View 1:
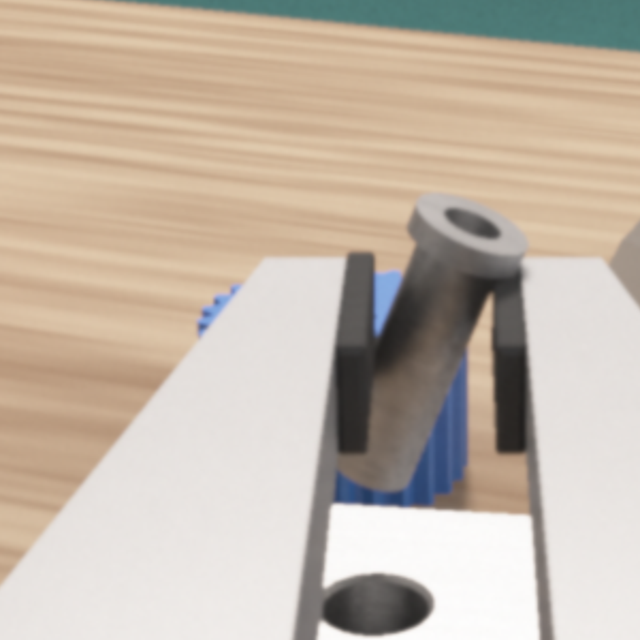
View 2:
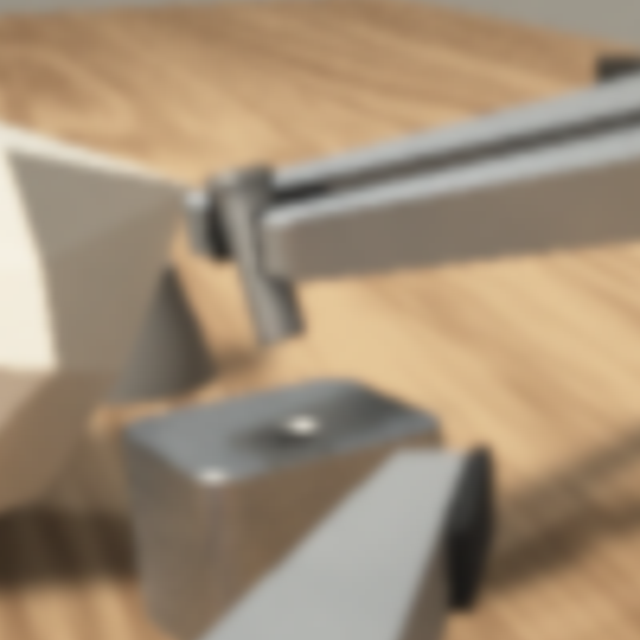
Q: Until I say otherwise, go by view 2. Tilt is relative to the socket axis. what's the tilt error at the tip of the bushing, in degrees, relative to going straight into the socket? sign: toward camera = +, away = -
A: +19°

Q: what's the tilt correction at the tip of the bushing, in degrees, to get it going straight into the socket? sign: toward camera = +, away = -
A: -19°

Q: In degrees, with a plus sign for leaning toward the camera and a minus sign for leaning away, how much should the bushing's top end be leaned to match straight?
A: +19°

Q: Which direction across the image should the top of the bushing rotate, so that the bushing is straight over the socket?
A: Right

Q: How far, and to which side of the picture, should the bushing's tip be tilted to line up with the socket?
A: 10° to the left
